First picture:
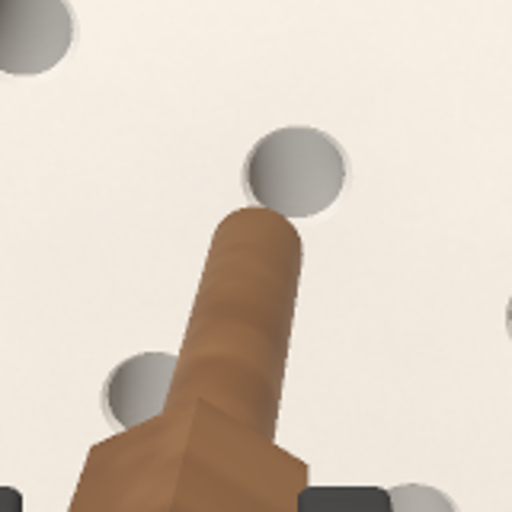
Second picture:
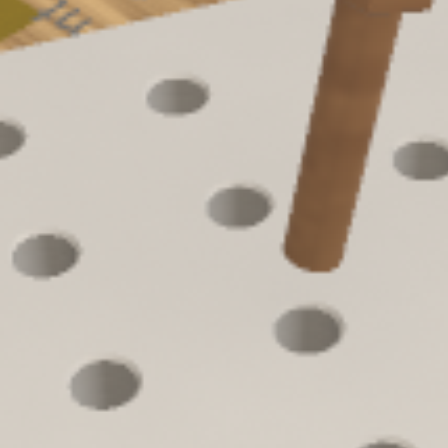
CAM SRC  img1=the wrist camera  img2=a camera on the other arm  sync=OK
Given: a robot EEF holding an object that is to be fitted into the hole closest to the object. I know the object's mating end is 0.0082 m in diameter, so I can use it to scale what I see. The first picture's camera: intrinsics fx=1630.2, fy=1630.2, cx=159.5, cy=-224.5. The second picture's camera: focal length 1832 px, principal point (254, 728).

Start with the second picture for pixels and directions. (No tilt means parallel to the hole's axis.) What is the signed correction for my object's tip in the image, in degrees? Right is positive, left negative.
9°
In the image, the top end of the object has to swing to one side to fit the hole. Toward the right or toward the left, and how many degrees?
Toward the left, 9°
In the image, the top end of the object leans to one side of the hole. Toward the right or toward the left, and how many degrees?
Toward the right, 9°
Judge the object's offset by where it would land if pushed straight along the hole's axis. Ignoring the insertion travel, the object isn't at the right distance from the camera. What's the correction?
Bring it closer to the camera.
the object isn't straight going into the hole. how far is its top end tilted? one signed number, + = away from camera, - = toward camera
+4°
